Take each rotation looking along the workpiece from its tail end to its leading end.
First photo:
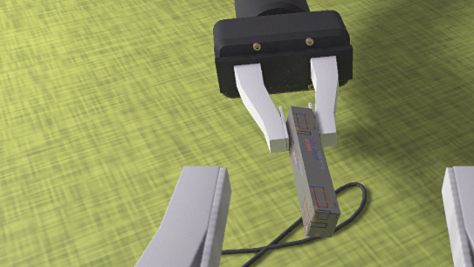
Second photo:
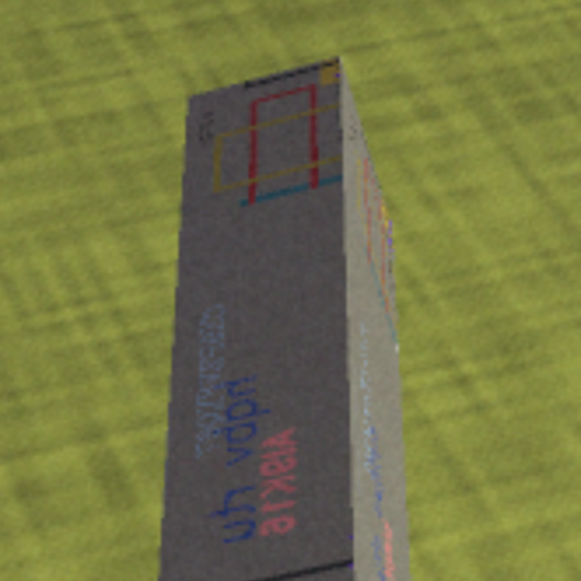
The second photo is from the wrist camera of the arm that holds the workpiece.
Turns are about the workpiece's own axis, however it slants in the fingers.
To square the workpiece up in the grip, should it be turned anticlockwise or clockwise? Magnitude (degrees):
16 degrees clockwise
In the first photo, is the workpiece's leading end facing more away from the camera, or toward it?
toward
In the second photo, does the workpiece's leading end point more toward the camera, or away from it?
away
